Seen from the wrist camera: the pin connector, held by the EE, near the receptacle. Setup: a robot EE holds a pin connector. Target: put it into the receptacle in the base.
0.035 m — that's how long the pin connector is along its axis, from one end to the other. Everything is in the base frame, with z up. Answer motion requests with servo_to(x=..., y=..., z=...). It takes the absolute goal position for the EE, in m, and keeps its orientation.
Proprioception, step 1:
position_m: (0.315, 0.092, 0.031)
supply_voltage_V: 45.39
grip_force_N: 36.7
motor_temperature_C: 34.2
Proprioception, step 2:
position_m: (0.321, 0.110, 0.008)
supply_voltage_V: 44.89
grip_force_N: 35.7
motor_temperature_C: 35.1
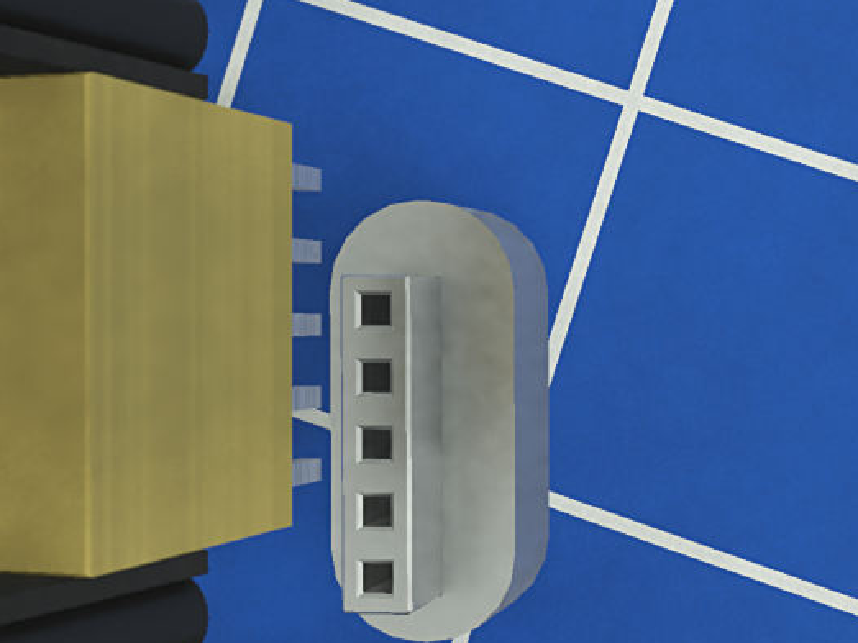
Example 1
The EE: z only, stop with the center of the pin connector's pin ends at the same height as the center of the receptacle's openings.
servo_to(x=0.321, y=0.110, z=-0.001)
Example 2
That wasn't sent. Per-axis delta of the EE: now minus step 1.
(0.006, 0.018, -0.023)
